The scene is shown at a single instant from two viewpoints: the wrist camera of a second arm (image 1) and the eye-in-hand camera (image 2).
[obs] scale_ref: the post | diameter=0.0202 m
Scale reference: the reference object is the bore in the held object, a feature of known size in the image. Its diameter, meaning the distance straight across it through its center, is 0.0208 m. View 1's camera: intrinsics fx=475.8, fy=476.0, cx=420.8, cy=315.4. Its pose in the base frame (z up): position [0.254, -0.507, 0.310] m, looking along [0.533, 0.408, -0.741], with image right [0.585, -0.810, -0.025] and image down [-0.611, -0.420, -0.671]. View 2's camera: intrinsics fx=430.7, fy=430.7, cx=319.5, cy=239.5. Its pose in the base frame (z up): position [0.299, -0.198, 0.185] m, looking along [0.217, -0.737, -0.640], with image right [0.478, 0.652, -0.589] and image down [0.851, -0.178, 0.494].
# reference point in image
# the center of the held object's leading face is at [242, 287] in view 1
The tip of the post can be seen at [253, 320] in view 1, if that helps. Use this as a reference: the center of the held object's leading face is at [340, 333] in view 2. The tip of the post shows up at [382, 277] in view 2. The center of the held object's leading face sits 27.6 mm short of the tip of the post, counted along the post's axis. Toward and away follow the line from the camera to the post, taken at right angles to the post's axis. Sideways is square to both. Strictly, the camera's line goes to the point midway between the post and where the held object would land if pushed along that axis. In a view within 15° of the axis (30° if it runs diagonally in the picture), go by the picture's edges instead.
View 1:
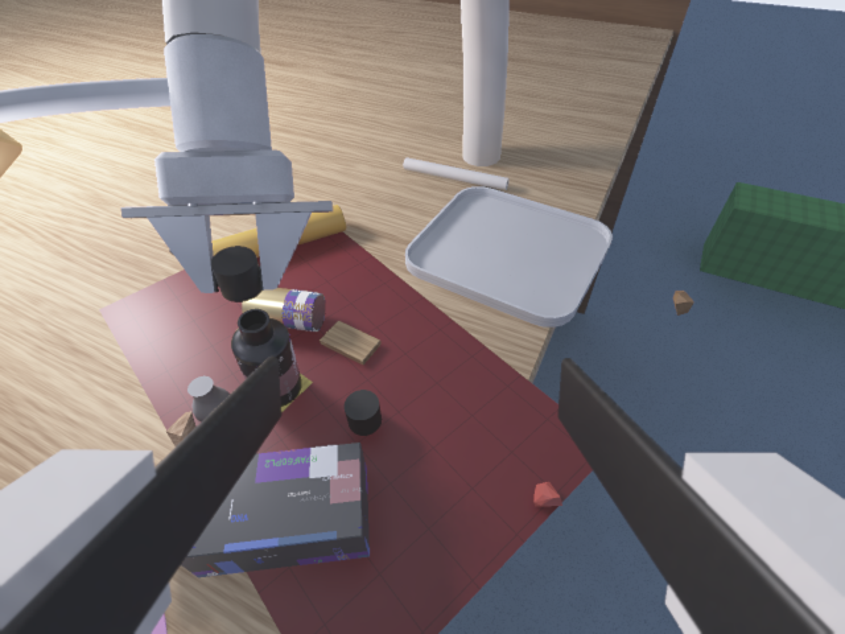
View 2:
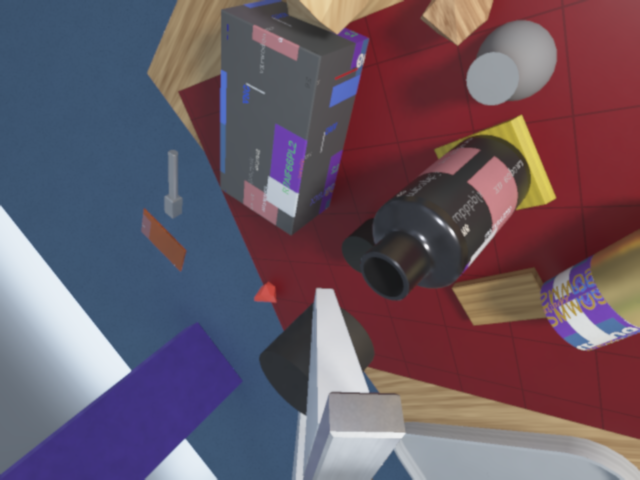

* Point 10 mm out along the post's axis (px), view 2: [365, 294]
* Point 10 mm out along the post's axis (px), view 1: [249, 310]
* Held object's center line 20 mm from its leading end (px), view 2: [297, 380]
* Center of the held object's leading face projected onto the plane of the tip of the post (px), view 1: [252, 316]
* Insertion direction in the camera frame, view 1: [-0.05, 0.63, 0.78]
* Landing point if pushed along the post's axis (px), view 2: [390, 281]

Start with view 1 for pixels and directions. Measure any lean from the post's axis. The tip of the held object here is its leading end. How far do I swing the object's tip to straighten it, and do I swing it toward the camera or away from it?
2°, away from the camera

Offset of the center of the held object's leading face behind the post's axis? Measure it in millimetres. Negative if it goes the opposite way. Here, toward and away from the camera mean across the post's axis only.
3.2

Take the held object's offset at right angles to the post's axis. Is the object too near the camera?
No
